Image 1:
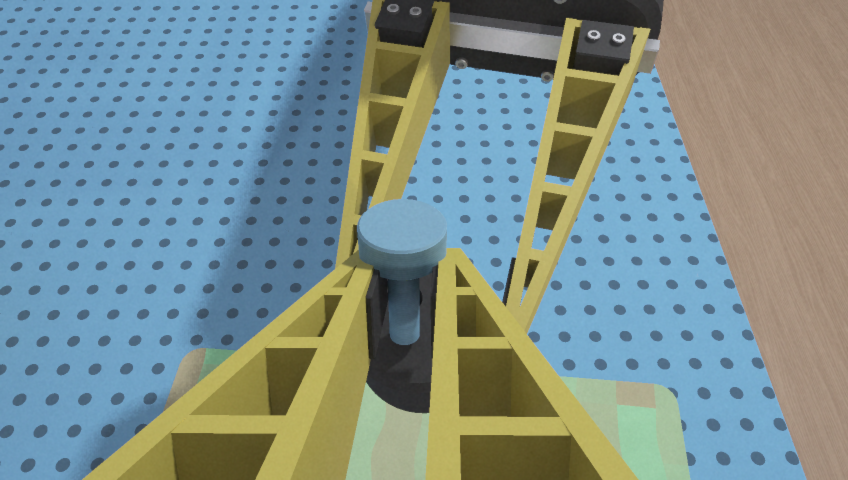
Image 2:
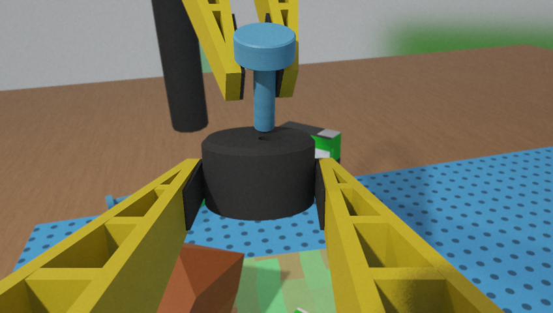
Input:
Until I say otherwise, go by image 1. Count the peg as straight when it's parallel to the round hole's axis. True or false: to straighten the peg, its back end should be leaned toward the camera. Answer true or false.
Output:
true
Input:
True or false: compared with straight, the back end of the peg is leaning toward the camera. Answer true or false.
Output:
false
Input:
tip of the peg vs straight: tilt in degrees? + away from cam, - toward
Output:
-22°
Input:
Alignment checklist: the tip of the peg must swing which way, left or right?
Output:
right
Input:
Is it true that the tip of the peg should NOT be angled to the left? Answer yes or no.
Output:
yes
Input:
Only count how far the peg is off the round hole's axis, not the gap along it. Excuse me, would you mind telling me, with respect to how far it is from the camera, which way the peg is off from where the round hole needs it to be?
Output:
Too near the camera
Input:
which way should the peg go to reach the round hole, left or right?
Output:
right
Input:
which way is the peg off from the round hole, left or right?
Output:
left
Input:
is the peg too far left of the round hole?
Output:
yes
